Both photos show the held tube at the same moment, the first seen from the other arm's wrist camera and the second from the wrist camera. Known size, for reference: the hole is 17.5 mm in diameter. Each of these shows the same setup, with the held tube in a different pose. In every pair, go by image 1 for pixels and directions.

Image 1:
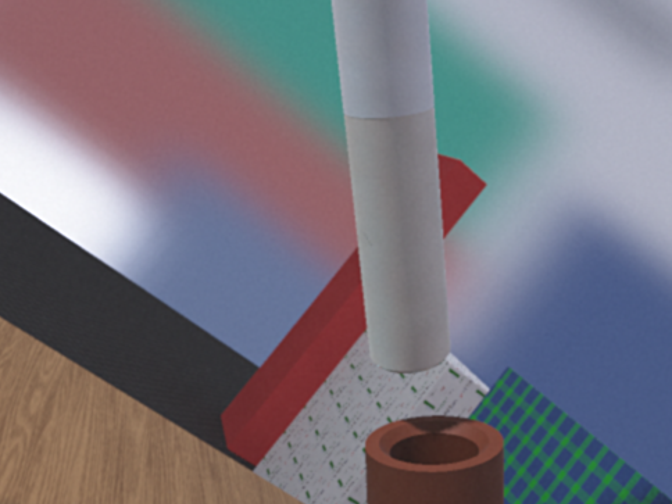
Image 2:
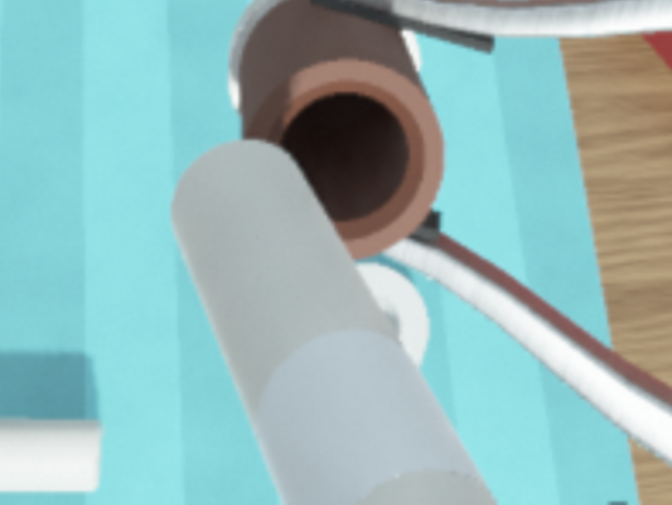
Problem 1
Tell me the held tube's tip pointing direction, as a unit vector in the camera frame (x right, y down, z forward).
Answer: [0.07, 0.94, 0.33]

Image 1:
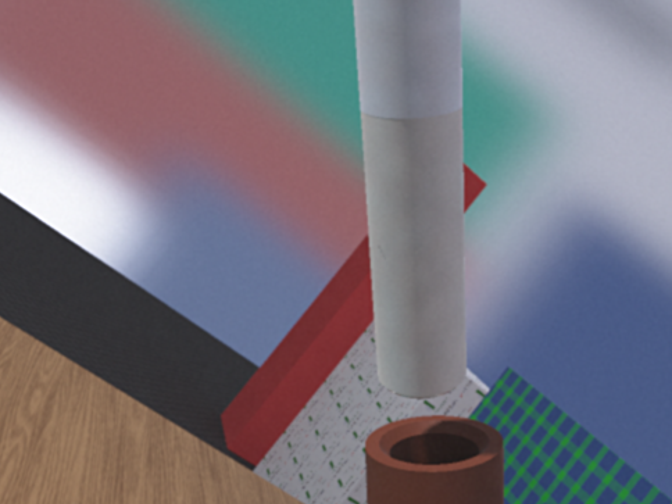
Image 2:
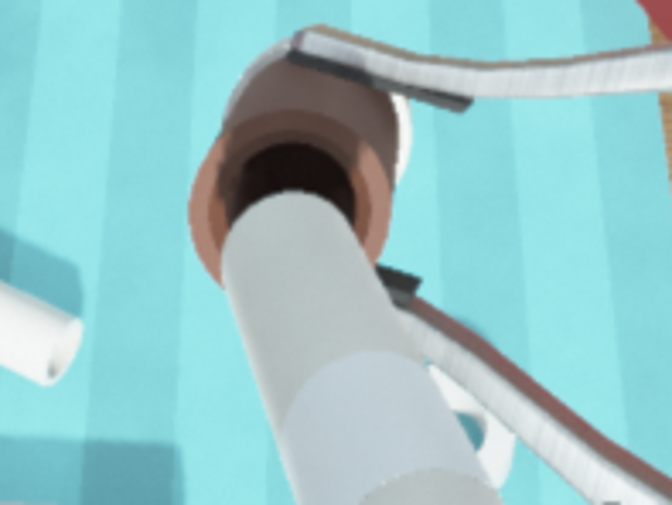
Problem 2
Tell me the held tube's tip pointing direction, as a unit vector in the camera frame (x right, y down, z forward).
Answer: [0.03, 0.93, 0.36]

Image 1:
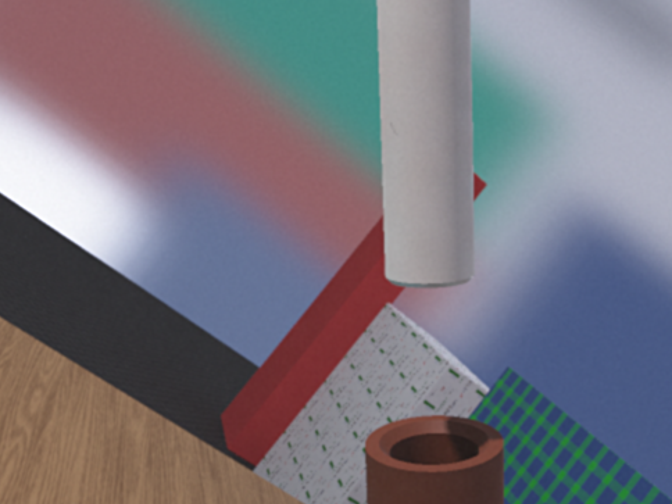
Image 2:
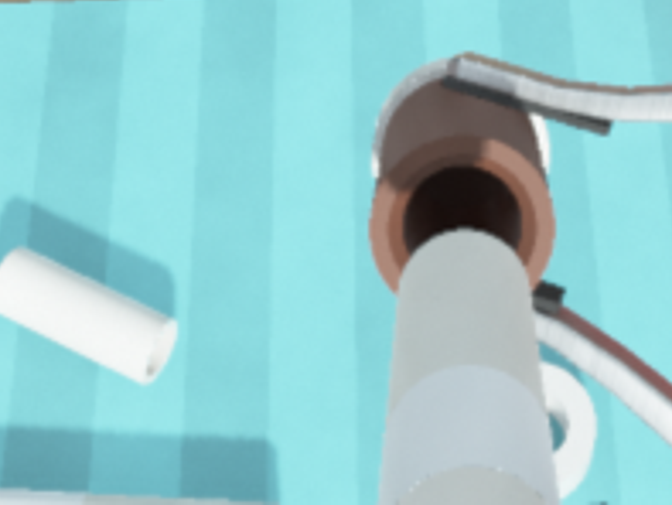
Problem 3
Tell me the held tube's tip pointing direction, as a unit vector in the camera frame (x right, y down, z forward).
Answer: [0.02, 0.99, 0.13]
